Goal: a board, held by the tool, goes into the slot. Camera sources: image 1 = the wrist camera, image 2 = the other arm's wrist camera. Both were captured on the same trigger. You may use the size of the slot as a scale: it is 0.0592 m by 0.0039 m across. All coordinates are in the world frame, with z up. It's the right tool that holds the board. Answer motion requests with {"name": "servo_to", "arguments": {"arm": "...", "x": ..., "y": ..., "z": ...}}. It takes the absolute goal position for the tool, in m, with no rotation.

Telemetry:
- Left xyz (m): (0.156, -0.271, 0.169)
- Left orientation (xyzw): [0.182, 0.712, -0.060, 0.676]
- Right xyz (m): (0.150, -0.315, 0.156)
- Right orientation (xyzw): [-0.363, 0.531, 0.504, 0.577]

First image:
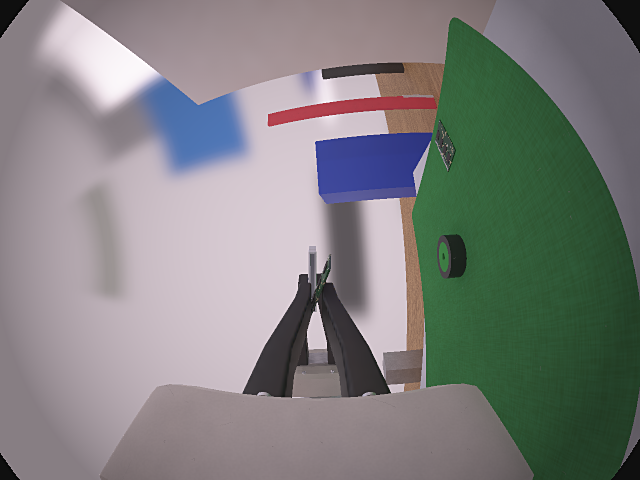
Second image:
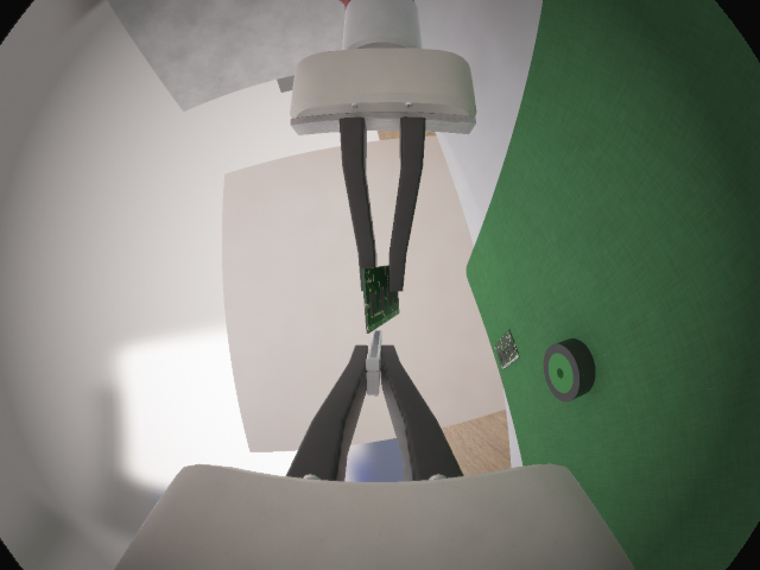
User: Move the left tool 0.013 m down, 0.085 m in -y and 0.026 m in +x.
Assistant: {"name": "servo_to", "arguments": {"arm": "left", "x": 0.182, "y": -0.356, "z": 0.156}}
